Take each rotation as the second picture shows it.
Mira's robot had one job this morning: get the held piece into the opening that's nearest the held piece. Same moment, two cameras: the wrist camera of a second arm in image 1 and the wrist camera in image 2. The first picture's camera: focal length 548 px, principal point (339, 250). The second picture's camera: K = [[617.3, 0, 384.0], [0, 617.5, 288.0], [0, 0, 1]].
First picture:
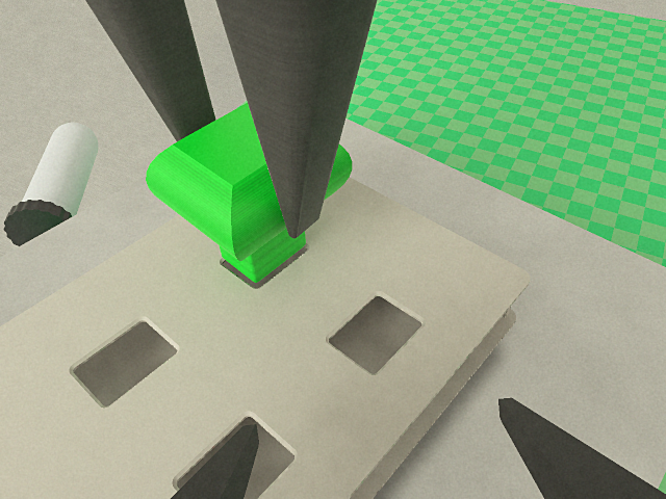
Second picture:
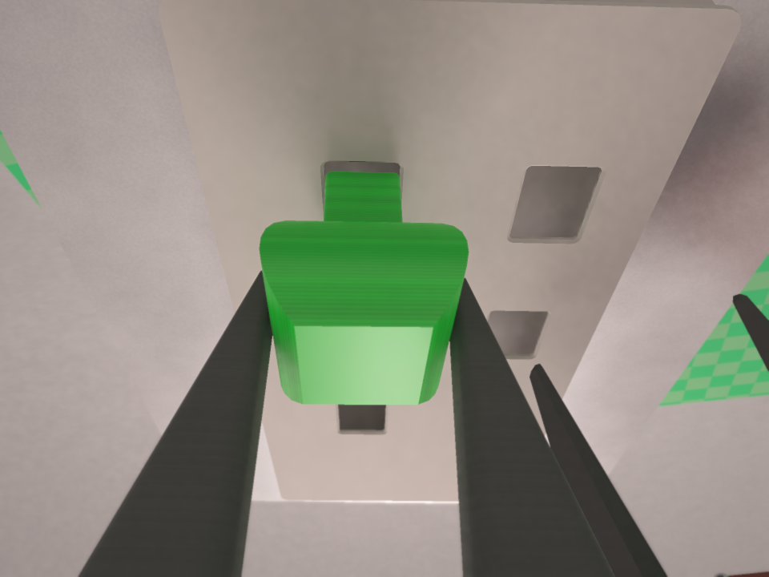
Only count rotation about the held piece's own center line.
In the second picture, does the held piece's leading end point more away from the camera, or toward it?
Away
